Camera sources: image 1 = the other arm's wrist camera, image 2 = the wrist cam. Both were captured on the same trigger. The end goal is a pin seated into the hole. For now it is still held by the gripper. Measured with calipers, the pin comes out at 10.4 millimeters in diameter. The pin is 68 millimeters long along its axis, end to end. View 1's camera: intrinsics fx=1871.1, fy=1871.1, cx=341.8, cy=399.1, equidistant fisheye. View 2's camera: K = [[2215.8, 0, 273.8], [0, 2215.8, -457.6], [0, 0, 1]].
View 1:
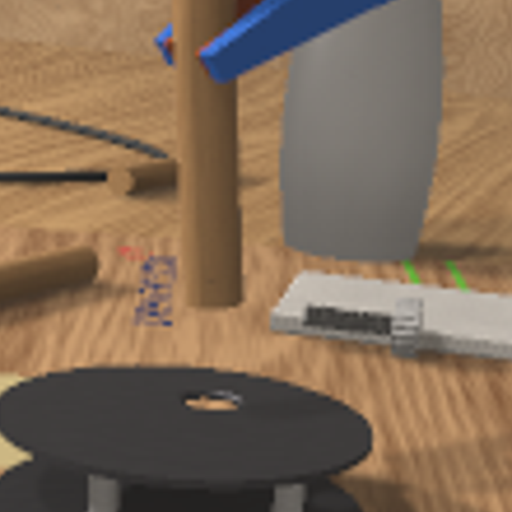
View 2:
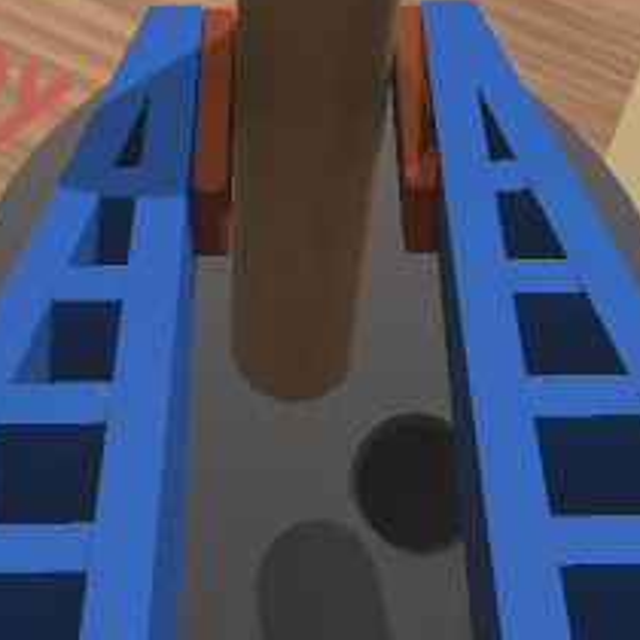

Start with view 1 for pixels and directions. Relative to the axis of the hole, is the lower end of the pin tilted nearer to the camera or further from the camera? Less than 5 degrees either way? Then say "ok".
ok

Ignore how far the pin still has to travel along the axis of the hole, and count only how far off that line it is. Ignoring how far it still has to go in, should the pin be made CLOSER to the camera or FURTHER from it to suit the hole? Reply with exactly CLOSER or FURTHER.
FURTHER

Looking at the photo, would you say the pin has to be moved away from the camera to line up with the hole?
Yes

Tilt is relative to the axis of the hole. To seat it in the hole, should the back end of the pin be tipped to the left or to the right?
right

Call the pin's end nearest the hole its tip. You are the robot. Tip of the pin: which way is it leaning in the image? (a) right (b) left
a
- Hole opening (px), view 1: (211, 399)
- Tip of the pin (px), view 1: (214, 302)
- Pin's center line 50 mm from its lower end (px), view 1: (203, 13)
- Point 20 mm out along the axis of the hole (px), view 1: (219, 293)
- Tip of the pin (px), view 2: (294, 338)
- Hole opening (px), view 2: (417, 484)
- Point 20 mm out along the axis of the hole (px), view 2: (427, 422)
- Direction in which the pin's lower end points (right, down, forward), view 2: [-0.02, 0.68, 0.74]
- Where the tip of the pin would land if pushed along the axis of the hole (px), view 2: (295, 410)
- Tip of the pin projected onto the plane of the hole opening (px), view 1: (204, 418)

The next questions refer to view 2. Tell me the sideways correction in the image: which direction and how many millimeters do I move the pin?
Right, 10.6 mm

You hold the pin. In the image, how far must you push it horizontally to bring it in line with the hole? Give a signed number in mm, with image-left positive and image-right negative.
-10.6 mm

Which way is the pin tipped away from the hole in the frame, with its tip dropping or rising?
dropping

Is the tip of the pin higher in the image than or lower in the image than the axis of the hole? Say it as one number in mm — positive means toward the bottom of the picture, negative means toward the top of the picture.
-6.3
